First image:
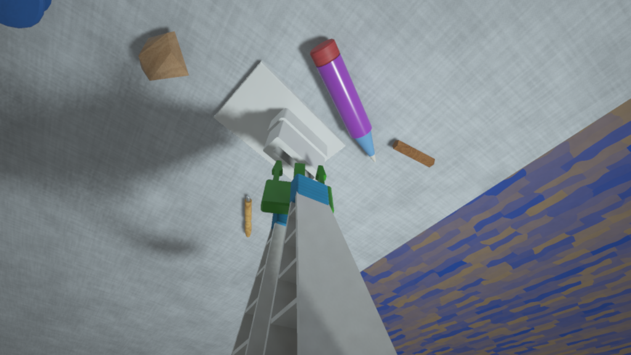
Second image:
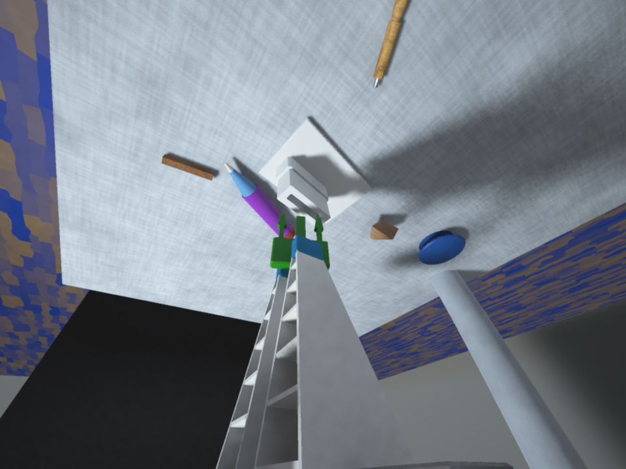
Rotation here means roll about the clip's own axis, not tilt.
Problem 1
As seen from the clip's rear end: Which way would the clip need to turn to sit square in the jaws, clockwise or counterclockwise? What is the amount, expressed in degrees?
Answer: 22° clockwise
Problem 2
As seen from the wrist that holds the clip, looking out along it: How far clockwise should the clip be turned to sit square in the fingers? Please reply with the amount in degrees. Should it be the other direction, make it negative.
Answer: +22
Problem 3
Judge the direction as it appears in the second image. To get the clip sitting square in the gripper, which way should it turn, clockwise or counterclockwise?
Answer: clockwise
